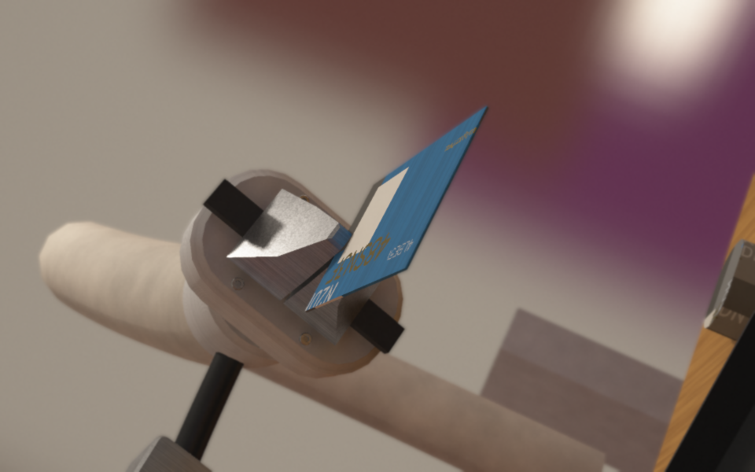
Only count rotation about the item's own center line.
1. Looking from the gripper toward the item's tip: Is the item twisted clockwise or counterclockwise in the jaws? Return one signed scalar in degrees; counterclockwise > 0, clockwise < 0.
-8
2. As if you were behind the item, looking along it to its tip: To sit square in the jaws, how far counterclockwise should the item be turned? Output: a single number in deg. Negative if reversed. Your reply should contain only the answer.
8
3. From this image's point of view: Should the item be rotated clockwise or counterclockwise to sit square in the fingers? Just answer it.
clockwise
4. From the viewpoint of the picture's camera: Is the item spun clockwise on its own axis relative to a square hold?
no
